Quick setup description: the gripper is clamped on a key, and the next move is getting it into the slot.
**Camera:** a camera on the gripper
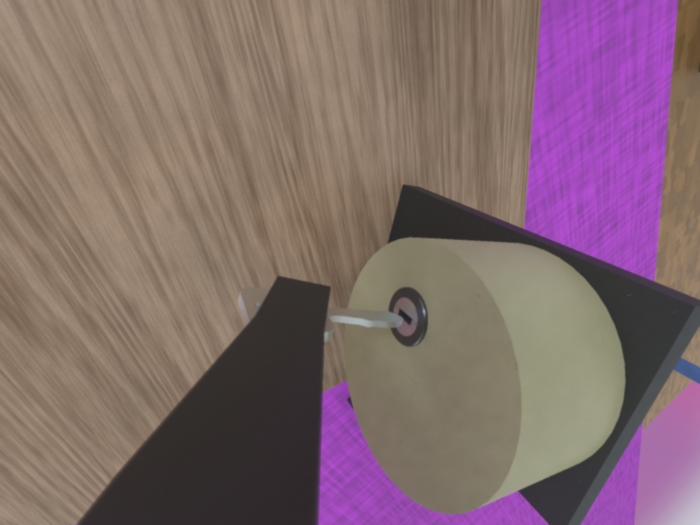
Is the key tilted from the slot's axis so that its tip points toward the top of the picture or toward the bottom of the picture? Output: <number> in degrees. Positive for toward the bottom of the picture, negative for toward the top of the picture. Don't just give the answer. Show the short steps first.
Tip at (400,320)
50 mm back along its center line: (253,311)
If it were straight, that would be at (254,332)
The difference has a component of 21.6 px toward the top of the picture
At about 3.68 px/mm, that's 21.6 / 3.68 = 5.9 mm
Its rear end leans asin(5.9 / 50) = 7° that way, so its tip points toward the bottom of the picture
Final answer: 7

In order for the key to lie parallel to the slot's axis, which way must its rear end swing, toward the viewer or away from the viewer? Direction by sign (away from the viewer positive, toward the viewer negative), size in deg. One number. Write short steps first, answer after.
If it were straight, the key would be seen about 53° from end-on
It's seen about 54° from end-on
Its rear end leans 54 - 53 = 1° away from the viewer, so its tip points toward the viewer
Final answer: -1
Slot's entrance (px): (404,316)
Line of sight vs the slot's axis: 52 degrees
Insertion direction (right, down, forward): [0.86, 0.01, 0.50]
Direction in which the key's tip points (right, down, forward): [0.88, 0.12, 0.47]
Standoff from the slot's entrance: 2.1 mm
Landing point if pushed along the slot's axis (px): (405,320)
